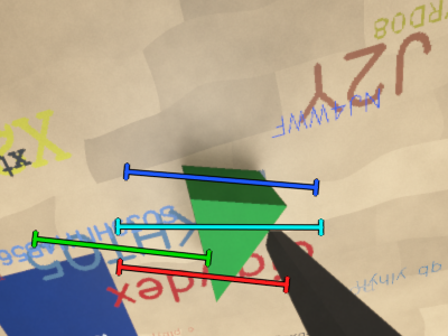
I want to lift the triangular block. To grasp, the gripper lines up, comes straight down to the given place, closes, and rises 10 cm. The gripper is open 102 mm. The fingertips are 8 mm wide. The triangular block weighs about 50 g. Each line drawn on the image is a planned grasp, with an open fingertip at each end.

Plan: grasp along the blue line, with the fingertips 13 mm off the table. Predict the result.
It's held firmly, and lifts cleanly.
